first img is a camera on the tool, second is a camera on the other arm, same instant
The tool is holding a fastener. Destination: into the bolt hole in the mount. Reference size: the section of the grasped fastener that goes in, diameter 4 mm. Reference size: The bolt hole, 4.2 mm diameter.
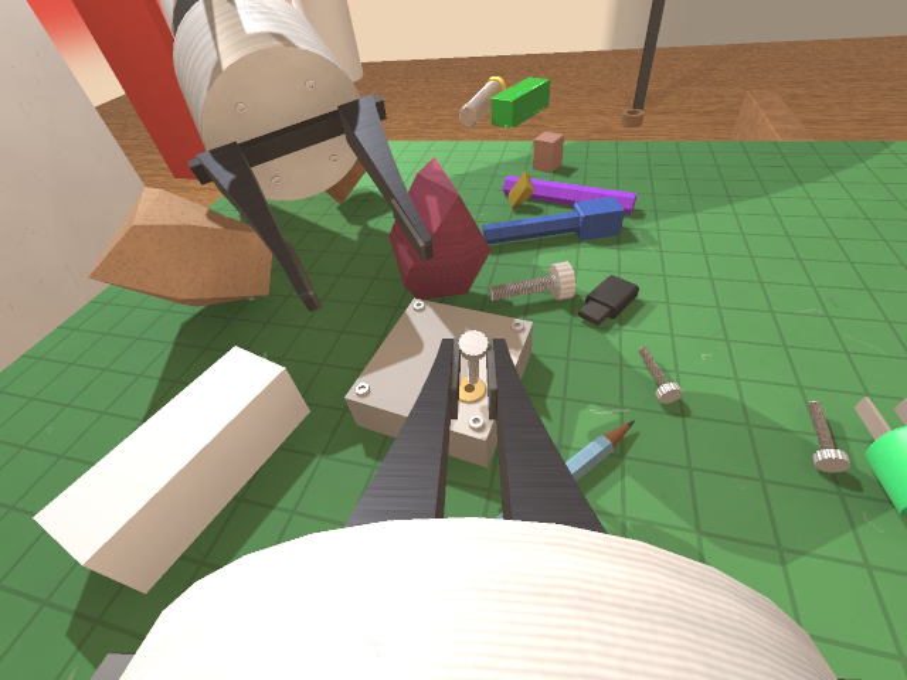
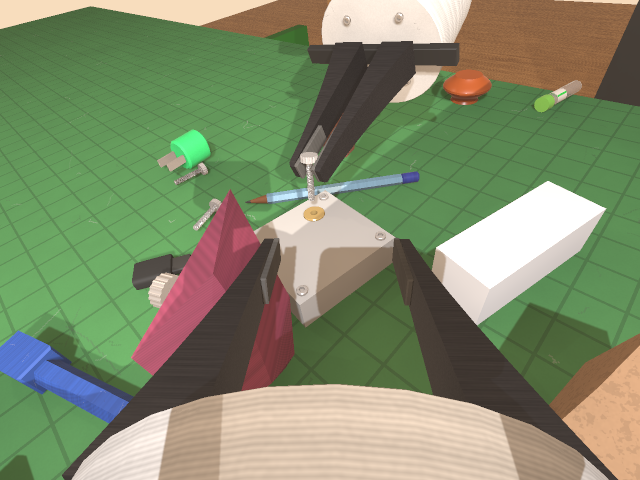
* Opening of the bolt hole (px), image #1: [469, 388]
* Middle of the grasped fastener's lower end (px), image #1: [473, 380]
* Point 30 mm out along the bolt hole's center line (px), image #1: [463, 333]
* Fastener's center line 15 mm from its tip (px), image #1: [473, 360]
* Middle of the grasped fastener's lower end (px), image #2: [311, 199]
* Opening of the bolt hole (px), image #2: [313, 212]
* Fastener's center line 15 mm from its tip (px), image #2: [310, 175]
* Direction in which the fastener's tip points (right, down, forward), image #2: [0.04, 0.84, 0.53]
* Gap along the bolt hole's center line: 8 mm
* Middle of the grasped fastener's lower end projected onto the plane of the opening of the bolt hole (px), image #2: [313, 209]
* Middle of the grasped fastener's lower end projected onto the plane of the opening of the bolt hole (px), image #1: [474, 392]
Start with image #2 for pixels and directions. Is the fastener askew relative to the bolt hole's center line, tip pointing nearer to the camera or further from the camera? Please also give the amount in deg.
12.3 deg nearer
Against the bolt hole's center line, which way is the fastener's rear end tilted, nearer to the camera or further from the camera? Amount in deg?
12.3 deg further
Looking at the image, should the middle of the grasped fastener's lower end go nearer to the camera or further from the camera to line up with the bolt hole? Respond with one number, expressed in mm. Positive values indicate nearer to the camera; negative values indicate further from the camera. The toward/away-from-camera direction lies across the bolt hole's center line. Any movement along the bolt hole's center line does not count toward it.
3
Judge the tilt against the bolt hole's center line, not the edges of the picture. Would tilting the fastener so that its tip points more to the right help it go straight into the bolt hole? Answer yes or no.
yes
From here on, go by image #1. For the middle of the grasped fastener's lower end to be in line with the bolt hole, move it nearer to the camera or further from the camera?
Further
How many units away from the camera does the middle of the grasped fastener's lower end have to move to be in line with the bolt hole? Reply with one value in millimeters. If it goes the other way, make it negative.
2
